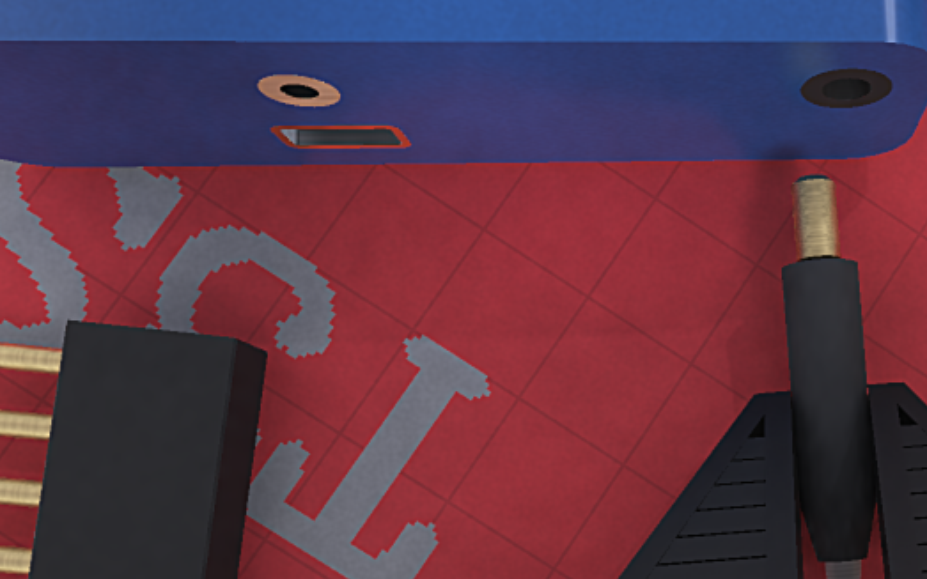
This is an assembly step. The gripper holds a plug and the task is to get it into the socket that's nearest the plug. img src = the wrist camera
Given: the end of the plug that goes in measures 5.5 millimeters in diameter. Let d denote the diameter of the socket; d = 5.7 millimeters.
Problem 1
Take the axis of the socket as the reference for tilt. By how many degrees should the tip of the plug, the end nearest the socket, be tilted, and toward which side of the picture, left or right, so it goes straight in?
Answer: 2° to the right
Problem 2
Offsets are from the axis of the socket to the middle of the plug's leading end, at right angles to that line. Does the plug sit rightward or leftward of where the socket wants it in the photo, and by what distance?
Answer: Leftward, 4.5 mm
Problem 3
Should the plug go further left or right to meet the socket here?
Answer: right
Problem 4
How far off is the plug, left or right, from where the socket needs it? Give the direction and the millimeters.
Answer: 4.5 mm left
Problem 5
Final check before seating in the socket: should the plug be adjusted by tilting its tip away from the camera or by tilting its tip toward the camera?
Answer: It should be adjusted by tilting its tip 4° away from the camera.
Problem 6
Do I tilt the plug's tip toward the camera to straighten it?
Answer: No.
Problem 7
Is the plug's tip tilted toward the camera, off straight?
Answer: Yes.
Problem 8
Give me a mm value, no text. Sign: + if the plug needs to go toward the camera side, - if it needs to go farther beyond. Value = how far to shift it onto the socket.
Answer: 12.9
